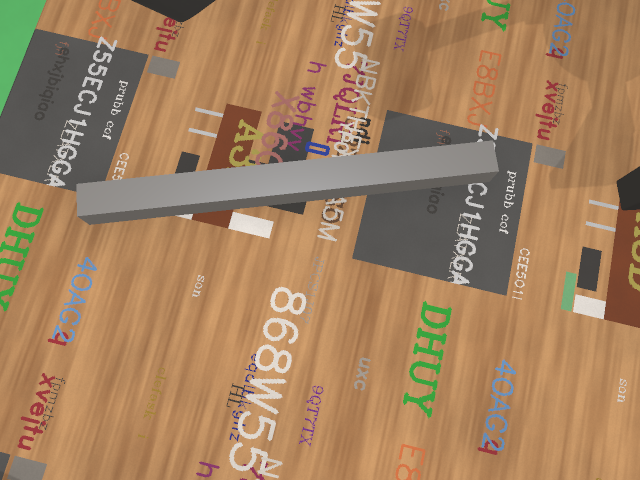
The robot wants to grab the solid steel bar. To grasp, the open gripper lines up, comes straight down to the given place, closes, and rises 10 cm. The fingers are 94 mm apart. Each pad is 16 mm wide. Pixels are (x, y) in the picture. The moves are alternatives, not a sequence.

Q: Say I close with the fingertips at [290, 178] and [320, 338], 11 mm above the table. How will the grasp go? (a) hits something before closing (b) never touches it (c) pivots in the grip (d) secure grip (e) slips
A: a

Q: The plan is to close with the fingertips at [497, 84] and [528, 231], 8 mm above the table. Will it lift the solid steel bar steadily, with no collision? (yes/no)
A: no

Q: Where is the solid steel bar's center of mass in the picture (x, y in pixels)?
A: [289, 182]
